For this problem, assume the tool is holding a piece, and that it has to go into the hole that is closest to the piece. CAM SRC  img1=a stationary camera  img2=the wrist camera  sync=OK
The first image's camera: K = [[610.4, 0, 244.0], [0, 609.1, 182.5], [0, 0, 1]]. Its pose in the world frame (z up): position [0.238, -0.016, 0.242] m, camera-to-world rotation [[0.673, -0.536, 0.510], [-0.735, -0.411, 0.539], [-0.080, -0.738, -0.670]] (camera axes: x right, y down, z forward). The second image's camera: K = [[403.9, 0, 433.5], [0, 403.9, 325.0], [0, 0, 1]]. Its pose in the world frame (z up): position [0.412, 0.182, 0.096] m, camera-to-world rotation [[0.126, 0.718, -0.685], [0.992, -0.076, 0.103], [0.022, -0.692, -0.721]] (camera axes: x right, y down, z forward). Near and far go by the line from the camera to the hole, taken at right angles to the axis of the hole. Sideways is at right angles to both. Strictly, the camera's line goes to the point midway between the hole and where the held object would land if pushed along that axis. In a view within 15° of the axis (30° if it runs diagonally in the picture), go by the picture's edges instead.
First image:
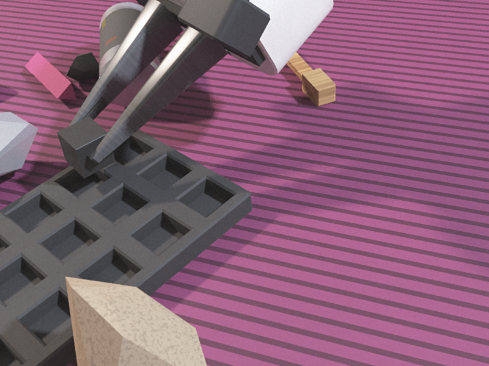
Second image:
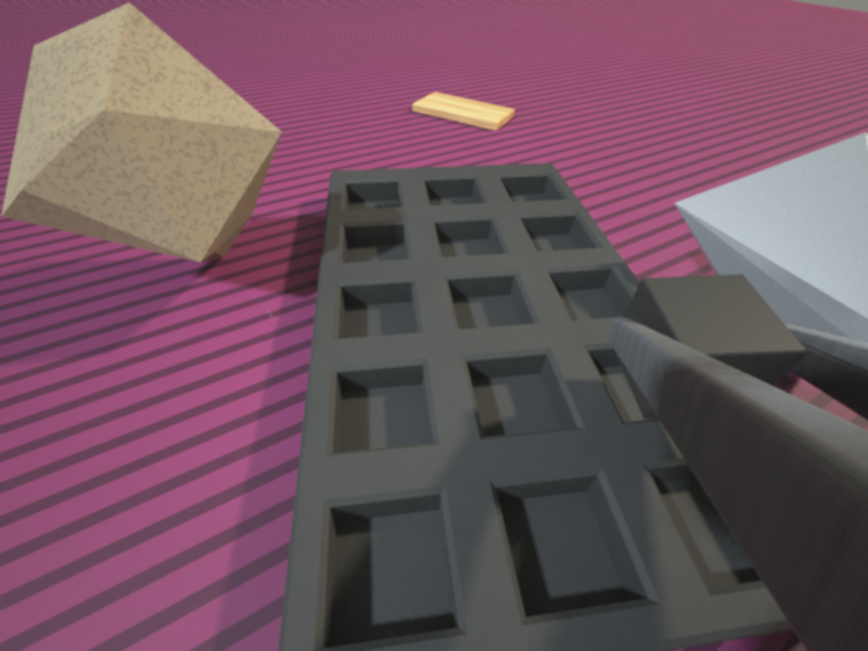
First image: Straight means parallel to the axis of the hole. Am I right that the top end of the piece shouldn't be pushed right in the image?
Yes
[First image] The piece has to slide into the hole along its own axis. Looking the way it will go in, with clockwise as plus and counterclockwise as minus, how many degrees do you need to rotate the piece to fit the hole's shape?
-6.1°
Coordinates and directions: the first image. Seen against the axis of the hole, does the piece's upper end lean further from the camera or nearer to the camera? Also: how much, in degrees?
nearer, 2.9°
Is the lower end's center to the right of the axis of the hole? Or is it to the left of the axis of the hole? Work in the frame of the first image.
right
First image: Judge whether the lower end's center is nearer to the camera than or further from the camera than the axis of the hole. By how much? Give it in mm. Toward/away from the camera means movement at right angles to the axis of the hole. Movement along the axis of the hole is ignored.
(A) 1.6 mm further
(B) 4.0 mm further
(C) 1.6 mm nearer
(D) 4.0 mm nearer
A
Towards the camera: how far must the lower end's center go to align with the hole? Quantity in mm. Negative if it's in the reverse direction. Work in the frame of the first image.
1.6
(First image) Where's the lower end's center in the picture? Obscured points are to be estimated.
[90, 161]
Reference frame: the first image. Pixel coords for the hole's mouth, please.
[83, 178]
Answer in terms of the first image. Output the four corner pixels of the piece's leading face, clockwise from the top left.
[65, 160], [96, 144], [115, 161], [84, 178]
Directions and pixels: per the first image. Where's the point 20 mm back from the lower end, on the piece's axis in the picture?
[83, 134]
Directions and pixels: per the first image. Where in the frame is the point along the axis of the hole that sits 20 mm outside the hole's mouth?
[74, 152]
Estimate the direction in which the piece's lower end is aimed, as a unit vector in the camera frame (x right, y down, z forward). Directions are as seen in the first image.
[0.03, 0.72, 0.70]
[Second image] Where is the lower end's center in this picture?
[672, 377]
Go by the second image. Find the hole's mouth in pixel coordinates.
[647, 377]
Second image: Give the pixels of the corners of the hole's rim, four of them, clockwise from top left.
[588, 347], [665, 341], [713, 410], [625, 419]
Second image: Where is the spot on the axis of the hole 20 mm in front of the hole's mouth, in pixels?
[683, 322]
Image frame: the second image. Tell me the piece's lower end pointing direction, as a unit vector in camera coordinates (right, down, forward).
[0.04, 0.68, 0.73]
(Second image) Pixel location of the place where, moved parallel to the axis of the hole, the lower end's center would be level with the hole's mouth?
[655, 400]
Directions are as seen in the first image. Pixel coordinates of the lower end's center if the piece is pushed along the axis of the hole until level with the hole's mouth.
[94, 173]
